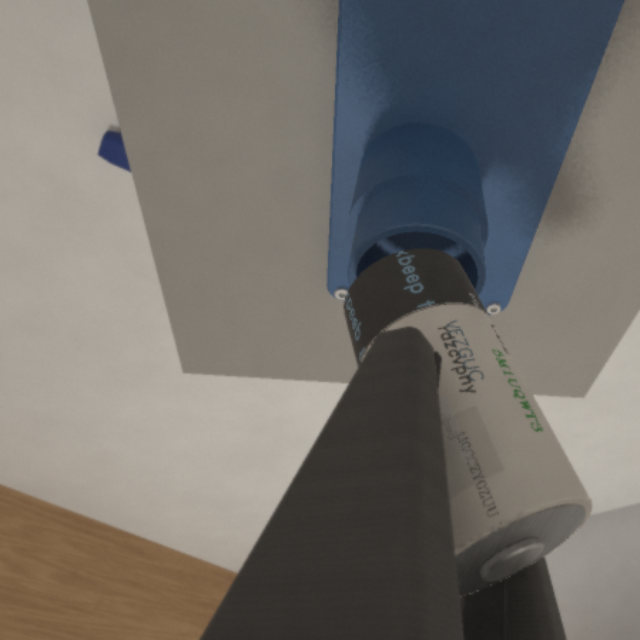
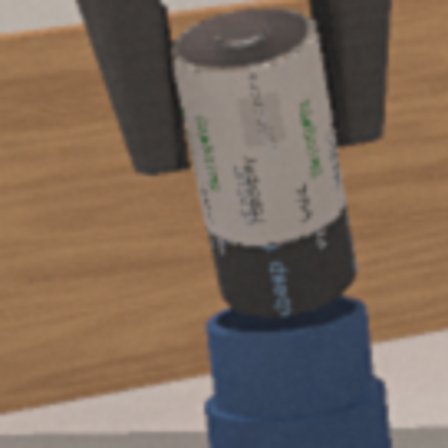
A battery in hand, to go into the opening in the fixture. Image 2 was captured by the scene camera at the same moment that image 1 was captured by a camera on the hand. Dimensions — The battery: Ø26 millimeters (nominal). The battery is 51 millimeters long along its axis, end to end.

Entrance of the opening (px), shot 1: (417, 279)
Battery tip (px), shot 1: (406, 295)
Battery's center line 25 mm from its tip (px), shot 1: (447, 396)
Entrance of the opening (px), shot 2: (286, 313)
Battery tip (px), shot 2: (288, 280)
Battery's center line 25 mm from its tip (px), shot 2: (266, 162)
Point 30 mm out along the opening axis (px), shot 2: (269, 154)
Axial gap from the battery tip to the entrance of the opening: 5.7 mm
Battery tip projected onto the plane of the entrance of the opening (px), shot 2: (292, 310)
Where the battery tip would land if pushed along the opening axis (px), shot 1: (407, 277)
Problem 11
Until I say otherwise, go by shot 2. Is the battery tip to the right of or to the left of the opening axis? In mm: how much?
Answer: Right, 1.1 mm
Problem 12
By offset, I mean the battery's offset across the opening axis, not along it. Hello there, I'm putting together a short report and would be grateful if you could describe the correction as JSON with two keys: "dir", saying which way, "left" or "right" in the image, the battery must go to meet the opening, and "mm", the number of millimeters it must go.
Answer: {"dir": "left", "mm": 1.1}
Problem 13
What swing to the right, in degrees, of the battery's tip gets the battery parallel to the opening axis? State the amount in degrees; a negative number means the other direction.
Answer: -4
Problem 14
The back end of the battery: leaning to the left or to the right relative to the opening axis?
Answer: Left
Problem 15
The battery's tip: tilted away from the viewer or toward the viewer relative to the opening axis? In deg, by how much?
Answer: Away, 18°
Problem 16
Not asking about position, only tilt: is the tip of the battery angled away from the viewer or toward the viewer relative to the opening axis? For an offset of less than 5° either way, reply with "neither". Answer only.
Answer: Away
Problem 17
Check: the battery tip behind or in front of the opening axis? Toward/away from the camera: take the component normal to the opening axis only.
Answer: Behind
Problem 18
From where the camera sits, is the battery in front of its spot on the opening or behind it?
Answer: behind
